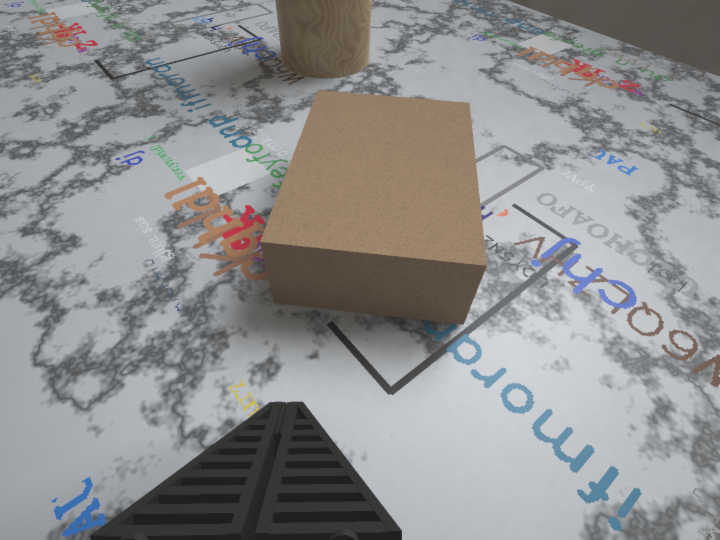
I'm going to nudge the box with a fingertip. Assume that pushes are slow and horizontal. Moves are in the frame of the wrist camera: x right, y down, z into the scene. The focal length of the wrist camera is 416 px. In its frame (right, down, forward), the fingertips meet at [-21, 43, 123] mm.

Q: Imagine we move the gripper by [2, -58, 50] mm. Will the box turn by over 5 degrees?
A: Yes

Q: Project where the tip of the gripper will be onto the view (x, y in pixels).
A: [314, 233]

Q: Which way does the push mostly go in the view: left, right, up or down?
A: up

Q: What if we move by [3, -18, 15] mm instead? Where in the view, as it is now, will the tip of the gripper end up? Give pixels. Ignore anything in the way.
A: [302, 344]

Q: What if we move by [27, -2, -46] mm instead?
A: [390, 495]

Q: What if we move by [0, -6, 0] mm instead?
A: [287, 394]
